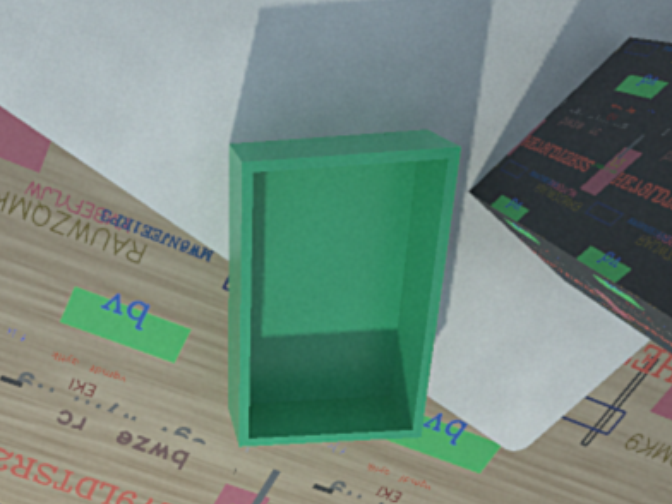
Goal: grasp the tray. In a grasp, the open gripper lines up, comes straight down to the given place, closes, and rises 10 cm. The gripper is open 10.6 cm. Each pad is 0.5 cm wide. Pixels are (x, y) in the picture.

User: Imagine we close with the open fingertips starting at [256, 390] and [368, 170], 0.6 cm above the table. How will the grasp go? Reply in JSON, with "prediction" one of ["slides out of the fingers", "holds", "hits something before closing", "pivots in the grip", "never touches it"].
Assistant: {"prediction": "hits something before closing"}
